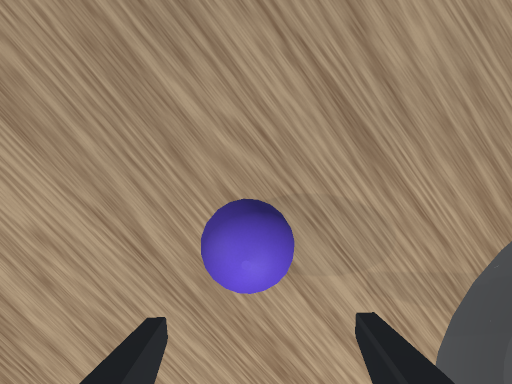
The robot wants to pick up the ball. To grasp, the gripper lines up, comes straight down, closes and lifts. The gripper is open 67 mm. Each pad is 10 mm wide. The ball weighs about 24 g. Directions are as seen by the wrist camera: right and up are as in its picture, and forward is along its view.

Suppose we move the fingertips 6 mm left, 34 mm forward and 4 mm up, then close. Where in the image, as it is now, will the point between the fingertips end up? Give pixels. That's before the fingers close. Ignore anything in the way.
[246, 286]

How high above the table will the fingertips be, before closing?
24 mm

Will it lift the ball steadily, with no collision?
No.
